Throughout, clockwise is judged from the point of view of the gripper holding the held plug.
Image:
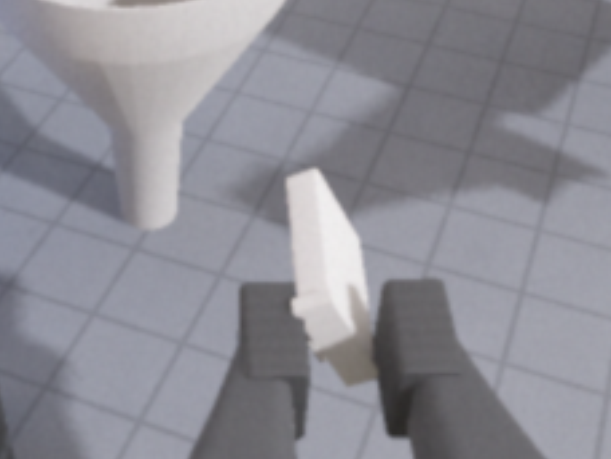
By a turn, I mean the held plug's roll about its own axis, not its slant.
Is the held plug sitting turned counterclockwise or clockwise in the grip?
counterclockwise
